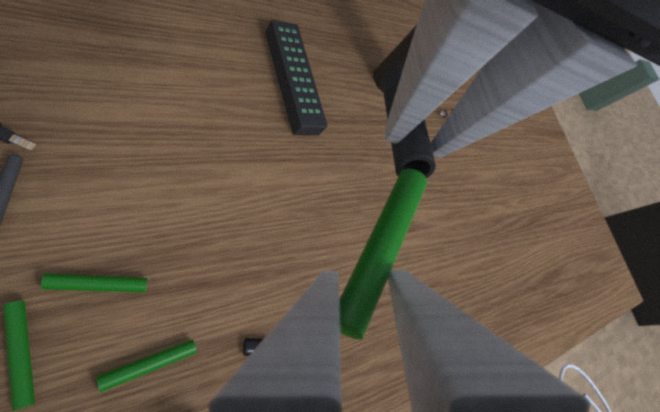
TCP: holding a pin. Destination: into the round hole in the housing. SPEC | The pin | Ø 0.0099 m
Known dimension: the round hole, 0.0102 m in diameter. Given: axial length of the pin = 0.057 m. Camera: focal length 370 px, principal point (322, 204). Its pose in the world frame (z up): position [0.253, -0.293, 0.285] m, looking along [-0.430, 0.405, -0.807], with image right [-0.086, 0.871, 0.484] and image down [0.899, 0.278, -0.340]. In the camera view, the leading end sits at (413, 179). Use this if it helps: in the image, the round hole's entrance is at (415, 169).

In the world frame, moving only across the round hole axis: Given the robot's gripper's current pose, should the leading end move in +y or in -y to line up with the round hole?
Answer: +y
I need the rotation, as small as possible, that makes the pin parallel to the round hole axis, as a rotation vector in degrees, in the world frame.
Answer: [-5, -14, 21]
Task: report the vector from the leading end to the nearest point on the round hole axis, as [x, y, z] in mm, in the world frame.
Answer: [-0.2, 1.3, 0.9]
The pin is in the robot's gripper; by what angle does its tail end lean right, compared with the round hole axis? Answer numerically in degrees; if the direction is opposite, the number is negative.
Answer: -25
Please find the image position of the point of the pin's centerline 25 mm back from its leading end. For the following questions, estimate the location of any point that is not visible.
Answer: (388, 235)
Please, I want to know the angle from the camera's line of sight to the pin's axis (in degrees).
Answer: 48 degrees
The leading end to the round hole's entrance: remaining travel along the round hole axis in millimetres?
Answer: 4.5 mm
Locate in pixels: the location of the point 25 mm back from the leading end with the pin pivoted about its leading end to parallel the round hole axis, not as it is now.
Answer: (424, 241)
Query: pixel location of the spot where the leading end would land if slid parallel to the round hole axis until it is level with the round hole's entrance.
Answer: (411, 170)
